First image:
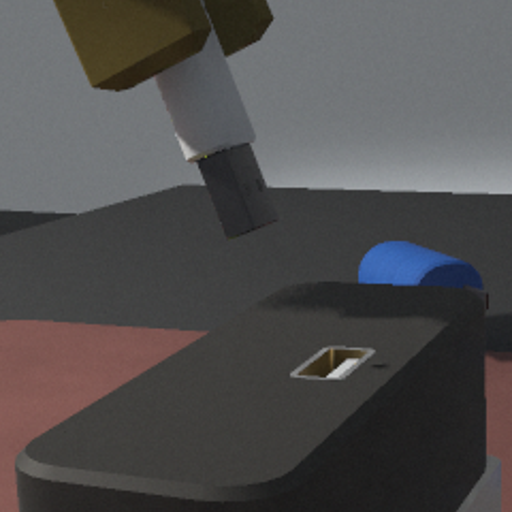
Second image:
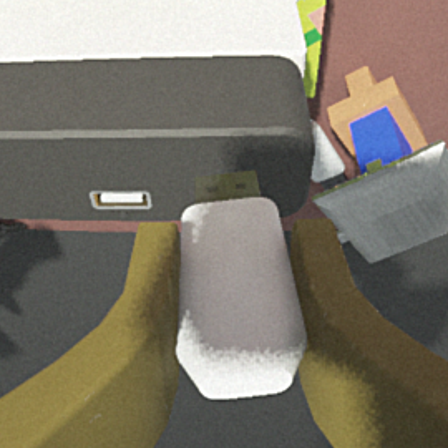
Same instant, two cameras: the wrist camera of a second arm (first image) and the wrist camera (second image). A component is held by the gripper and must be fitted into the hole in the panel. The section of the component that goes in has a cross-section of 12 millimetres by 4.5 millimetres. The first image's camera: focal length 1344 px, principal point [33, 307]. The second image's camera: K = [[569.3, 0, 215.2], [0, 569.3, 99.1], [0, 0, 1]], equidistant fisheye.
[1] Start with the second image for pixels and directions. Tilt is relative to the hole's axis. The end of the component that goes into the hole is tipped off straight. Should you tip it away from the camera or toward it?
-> toward
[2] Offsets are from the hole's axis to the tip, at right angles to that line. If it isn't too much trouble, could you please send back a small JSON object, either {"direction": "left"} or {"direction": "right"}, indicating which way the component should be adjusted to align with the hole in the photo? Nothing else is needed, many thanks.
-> {"direction": "left"}
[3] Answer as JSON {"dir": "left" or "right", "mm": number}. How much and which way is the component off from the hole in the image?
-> {"dir": "right", "mm": 22.1}
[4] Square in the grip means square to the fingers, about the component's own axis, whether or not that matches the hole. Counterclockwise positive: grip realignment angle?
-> -5.6°
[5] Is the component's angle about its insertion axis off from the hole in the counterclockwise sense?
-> Yes.
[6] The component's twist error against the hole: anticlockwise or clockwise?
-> The twist error is anticlockwise.
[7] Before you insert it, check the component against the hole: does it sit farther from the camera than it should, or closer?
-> Closer
